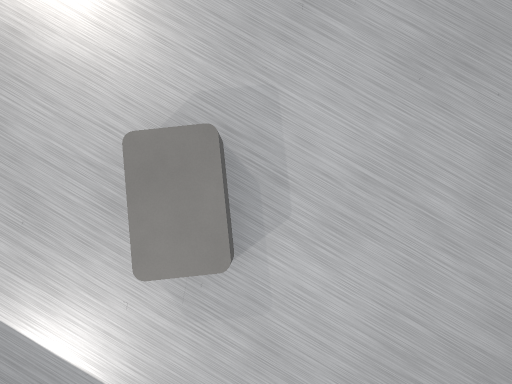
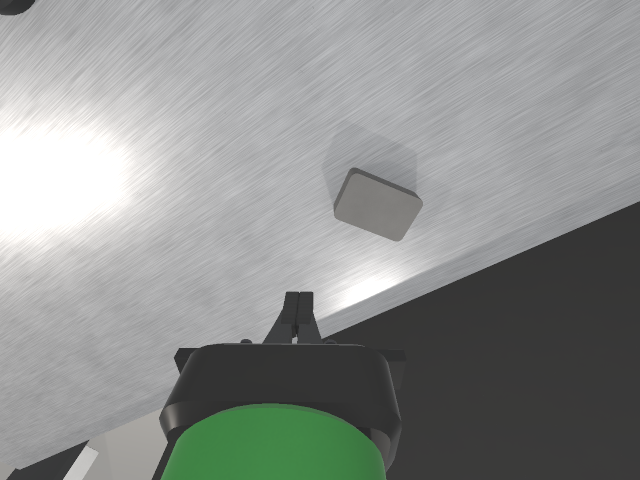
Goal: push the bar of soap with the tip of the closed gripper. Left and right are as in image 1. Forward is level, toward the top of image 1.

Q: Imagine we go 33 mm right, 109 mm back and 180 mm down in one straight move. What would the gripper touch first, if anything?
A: The bar of soap
